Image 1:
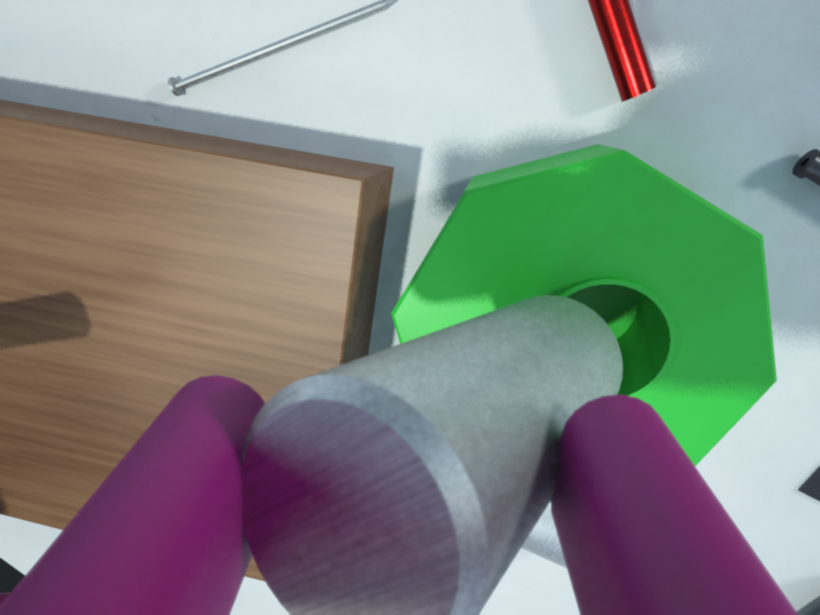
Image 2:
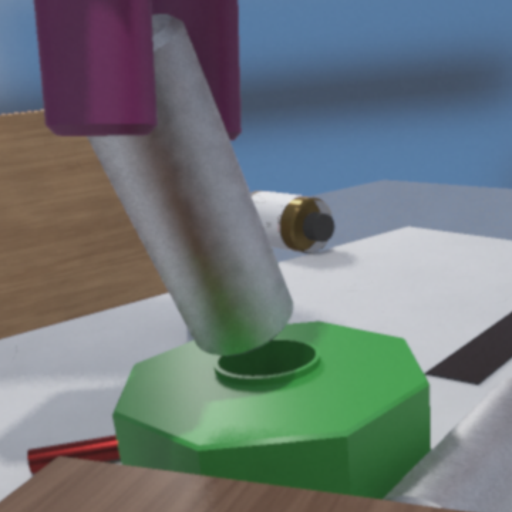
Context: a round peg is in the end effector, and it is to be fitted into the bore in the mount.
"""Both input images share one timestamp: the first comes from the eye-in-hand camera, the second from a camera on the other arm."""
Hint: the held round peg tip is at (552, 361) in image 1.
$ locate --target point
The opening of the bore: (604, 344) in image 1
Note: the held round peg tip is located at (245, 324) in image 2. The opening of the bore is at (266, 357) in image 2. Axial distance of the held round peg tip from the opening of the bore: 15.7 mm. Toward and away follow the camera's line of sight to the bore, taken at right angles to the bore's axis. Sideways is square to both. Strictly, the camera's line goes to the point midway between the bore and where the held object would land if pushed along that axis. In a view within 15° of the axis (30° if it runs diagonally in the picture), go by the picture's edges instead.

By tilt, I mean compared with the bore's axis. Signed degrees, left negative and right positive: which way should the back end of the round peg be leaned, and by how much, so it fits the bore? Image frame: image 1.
+15°
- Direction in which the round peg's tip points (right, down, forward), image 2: [0.31, 0.72, 0.62]
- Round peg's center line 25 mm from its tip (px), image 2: (213, 254)
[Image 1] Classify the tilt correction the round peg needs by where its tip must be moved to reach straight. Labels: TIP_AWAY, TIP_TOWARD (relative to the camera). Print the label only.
TIP_TOWARD
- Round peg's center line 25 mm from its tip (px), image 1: (518, 388)
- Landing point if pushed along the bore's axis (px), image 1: (547, 336)
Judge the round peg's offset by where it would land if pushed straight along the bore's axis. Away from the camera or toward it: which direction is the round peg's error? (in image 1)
Toward the camera.
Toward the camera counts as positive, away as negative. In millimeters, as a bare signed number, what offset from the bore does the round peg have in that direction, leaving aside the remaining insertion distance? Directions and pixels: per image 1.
6.1
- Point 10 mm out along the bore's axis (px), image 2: (263, 327)
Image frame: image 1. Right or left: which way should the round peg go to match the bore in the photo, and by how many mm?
Right, 12.6 mm
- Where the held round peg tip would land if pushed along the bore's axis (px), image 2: (251, 374)
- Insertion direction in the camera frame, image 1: [0.16, -0.31, 0.94]
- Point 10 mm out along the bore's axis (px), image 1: (611, 359)
